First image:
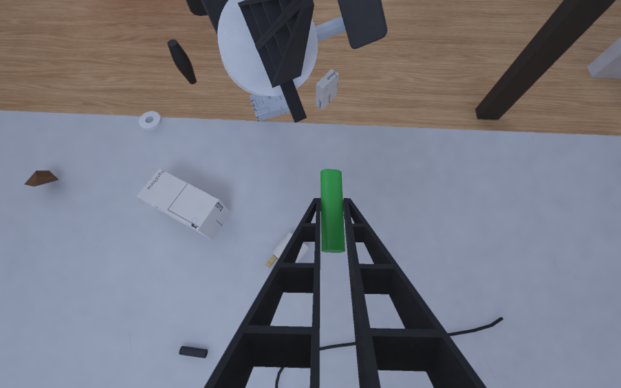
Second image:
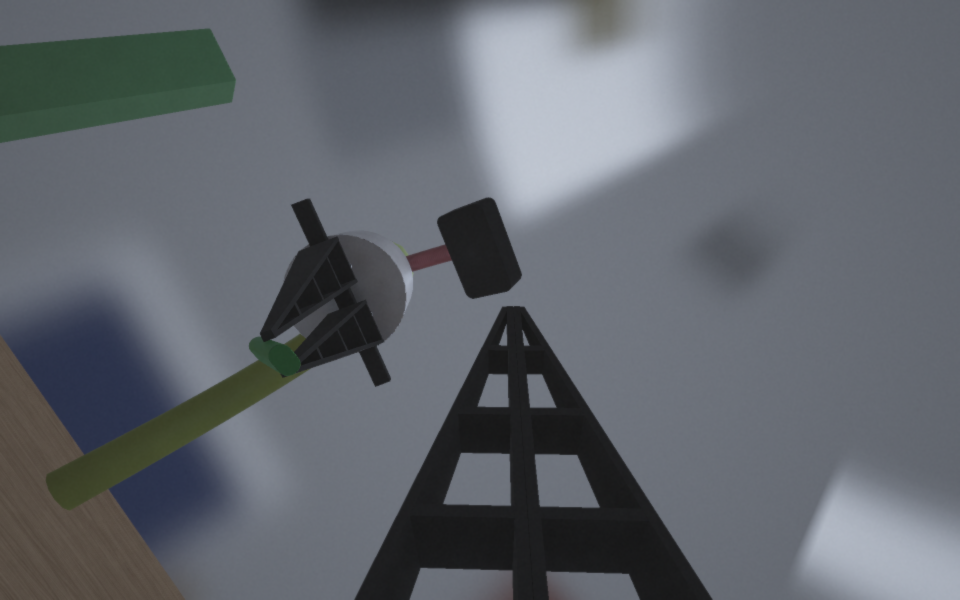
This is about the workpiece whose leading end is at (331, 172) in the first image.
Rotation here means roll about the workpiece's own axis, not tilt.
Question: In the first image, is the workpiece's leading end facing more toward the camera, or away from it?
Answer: Away

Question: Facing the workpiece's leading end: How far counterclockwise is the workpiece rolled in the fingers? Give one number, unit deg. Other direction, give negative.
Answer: +13

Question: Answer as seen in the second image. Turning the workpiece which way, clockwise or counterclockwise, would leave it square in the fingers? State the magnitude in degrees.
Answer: Clockwise, 13°
